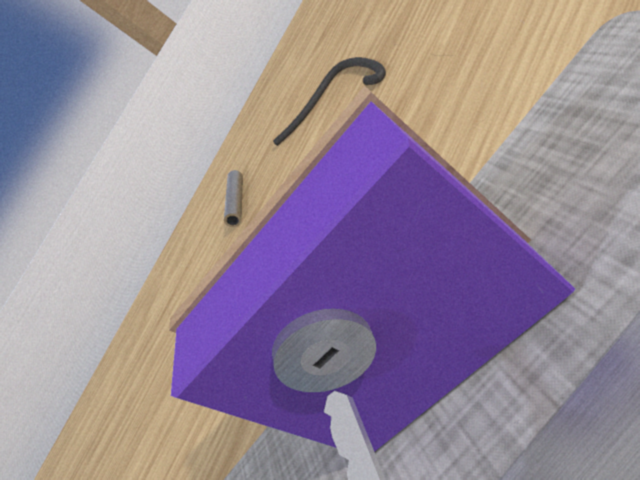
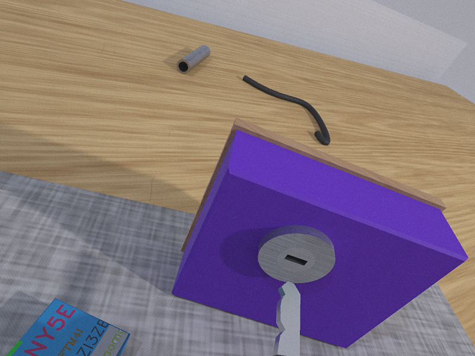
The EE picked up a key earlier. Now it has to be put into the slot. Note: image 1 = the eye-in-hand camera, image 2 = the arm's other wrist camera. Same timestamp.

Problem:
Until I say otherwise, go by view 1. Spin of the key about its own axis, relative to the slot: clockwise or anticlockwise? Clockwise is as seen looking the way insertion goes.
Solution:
Clockwise
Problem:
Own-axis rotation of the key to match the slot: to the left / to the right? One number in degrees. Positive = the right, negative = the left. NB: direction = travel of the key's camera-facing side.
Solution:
-8
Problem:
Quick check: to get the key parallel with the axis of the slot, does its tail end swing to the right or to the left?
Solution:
Left
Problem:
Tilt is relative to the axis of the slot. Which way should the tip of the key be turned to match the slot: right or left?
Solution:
Right
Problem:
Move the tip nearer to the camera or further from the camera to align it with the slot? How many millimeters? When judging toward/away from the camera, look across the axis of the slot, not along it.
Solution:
Nearer, 3 mm
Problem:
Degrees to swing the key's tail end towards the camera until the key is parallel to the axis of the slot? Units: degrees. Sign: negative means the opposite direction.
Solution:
6
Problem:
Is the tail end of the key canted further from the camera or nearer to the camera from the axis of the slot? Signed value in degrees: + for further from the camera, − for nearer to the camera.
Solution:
6
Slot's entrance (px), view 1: (325, 357)
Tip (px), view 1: (334, 395)
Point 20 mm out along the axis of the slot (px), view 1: (343, 422)
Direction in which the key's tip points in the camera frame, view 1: [-0.29, -0.60, 0.74]
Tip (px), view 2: (288, 283)
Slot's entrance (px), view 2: (295, 260)
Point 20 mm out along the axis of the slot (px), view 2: (298, 309)
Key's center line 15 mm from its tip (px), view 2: (287, 326)
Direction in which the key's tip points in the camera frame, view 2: [0.15, -0.68, 0.71]
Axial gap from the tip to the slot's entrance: 10 mm
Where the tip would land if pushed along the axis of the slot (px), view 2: (288, 261)
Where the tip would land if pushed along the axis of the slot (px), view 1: (325, 365)
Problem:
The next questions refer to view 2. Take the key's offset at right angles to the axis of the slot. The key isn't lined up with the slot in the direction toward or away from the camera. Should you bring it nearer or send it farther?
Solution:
Nearer
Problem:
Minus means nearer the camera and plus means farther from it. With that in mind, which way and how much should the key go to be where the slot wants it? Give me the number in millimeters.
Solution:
-1 mm
